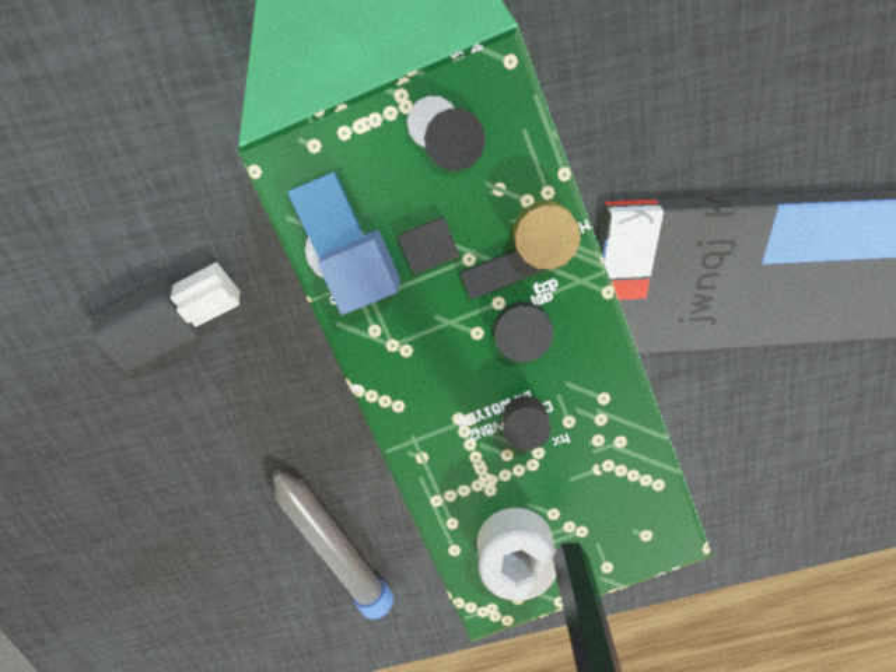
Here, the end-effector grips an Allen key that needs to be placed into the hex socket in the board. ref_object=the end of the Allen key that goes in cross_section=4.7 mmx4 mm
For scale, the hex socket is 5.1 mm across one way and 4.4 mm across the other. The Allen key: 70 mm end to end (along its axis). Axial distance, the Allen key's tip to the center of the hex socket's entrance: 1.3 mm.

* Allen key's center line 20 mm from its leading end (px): (595, 656)
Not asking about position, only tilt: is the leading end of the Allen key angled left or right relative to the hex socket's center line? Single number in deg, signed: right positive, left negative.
0
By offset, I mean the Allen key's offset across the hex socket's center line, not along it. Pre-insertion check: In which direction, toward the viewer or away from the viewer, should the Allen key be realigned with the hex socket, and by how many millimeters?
Away from the viewer, 1 mm
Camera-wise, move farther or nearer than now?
Farther
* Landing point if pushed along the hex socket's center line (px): (568, 550)
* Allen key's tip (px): (569, 555)
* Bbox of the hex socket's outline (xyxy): [500, 551, 536, 583]
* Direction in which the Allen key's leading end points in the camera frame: [0.00, -0.29, 0.96]
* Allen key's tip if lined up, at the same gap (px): (519, 573)
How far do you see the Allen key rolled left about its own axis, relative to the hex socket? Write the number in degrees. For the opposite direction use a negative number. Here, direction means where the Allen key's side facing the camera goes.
-20
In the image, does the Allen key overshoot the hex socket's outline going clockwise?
Yes.
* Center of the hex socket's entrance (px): (518, 567)
